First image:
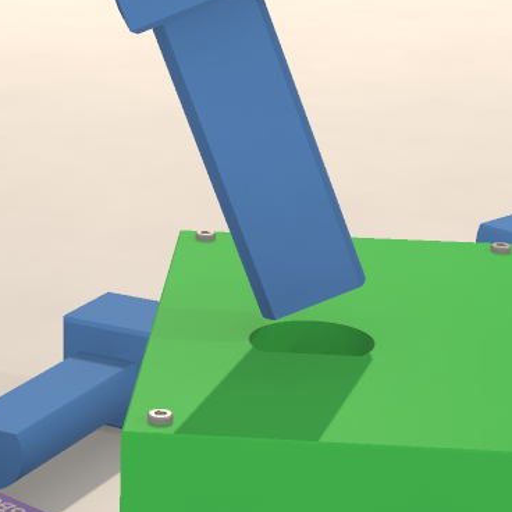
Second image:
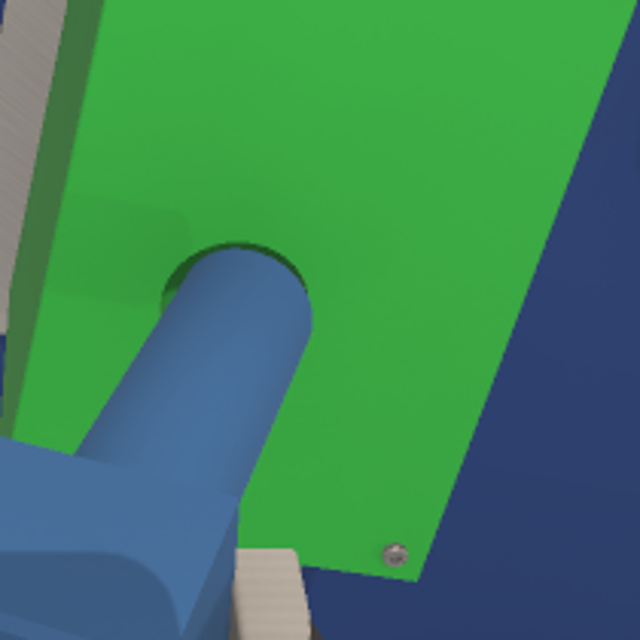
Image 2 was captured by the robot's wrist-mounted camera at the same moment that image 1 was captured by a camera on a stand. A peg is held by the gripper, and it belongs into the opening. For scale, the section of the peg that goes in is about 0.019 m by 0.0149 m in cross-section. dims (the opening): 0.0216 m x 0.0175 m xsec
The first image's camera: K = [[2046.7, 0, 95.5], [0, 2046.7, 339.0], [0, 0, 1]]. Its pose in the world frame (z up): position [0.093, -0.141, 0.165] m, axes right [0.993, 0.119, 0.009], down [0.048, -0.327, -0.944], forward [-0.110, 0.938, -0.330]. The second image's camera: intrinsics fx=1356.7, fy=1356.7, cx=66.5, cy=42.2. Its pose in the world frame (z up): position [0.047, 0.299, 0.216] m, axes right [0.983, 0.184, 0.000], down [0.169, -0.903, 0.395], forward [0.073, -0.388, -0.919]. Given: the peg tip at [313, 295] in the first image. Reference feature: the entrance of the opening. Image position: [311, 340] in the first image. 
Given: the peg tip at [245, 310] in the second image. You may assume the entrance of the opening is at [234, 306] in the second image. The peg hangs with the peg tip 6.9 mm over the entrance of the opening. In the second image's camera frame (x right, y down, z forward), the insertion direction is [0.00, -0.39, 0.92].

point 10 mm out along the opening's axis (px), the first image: [314, 285]
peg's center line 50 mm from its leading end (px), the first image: [212, 24]
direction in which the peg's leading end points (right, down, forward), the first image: [0.36, 0.89, 0.27]
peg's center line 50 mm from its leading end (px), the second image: [127, 535]
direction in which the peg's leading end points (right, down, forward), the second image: [0.37, -0.31, 0.88]
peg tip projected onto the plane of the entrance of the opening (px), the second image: [240, 282]
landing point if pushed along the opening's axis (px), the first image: [311, 333]

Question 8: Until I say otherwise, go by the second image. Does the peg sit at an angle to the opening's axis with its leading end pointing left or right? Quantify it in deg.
right, 20°

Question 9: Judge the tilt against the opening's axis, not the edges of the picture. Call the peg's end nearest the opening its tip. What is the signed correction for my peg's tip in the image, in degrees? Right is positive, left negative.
-20°

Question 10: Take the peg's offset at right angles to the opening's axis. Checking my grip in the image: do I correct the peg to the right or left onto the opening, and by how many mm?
Left, 1 mm

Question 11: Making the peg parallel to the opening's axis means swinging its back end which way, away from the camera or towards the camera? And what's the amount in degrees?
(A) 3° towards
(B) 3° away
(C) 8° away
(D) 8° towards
C

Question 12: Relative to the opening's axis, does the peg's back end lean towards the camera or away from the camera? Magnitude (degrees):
towards, 8°

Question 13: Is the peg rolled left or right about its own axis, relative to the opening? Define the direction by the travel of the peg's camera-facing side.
left

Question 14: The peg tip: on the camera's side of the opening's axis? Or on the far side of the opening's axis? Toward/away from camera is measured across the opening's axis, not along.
camera's side

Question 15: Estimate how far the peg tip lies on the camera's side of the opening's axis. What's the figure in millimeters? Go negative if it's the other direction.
4
